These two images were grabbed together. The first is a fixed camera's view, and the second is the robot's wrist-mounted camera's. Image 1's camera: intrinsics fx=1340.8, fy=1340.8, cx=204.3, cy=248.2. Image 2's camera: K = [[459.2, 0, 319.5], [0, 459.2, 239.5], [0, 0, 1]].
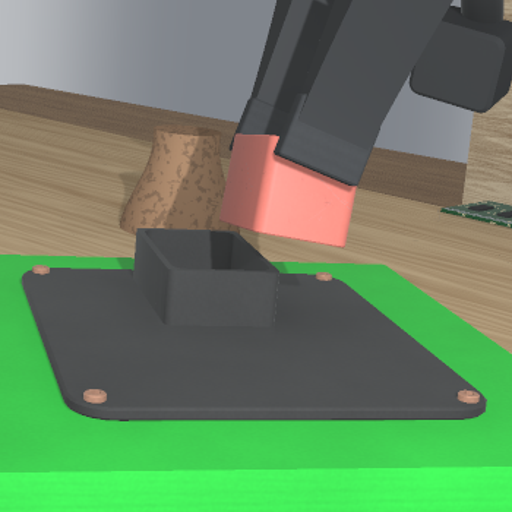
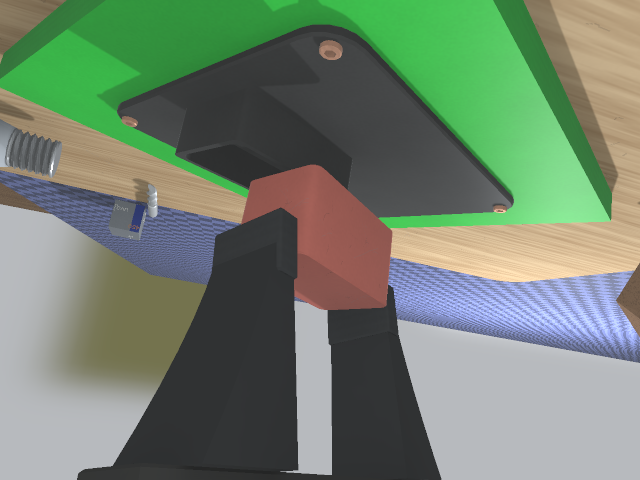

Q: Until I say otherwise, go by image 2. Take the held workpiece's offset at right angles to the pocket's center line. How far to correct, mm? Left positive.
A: 18.6 mm
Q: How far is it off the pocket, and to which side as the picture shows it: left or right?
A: 18.6 mm to the right
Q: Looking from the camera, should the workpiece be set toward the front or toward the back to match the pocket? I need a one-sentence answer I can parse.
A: It should be set toward the back.
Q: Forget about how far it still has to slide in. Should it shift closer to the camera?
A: No
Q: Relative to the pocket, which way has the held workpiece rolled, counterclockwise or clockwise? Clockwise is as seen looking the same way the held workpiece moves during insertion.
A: Clockwise
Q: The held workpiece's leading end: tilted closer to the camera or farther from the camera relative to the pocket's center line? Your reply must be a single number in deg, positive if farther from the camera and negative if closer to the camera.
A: 11
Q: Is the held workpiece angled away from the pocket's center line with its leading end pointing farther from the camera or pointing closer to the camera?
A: Farther
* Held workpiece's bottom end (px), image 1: (279, 233)
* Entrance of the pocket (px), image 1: (204, 249)
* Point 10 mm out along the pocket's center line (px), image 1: (207, 210)
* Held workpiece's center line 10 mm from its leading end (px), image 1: (286, 194)
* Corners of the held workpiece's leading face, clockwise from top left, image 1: (216, 220), (300, 235), (347, 248), (254, 232)
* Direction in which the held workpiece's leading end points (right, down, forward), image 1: [-0.18, 0.98, 0.05]
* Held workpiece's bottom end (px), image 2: (325, 208)
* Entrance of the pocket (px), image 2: (265, 179)
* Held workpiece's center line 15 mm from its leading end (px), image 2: (318, 257)
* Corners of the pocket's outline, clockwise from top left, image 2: (180, 155), (238, 142), (341, 200), (284, 204)
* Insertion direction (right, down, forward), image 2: [0.16, -0.96, 0.21]
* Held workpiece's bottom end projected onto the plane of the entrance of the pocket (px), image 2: (329, 186)
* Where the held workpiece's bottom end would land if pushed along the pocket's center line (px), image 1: (276, 260)
